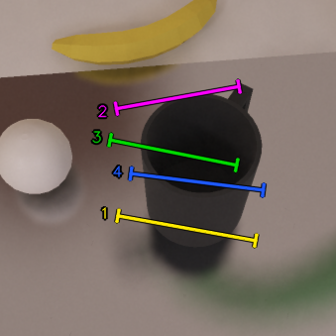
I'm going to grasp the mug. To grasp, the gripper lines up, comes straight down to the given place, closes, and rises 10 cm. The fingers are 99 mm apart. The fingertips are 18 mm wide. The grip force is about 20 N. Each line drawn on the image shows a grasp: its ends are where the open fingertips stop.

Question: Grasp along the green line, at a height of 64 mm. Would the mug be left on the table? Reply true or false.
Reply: true
